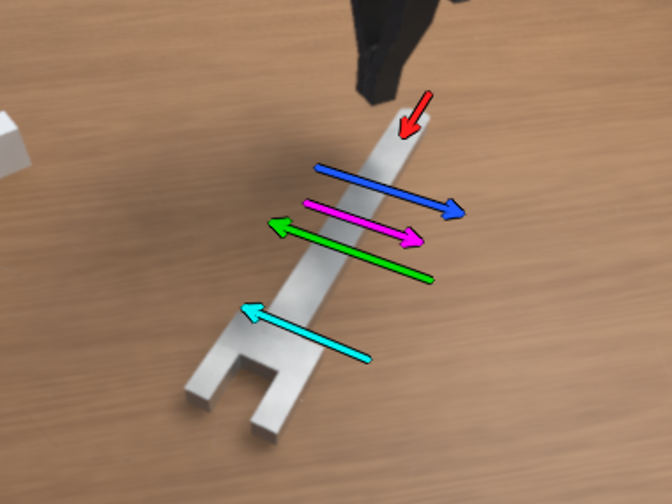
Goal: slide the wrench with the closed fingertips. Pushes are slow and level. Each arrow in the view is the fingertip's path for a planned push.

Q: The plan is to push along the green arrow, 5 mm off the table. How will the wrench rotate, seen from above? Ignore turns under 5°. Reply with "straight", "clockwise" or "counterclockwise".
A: counterclockwise
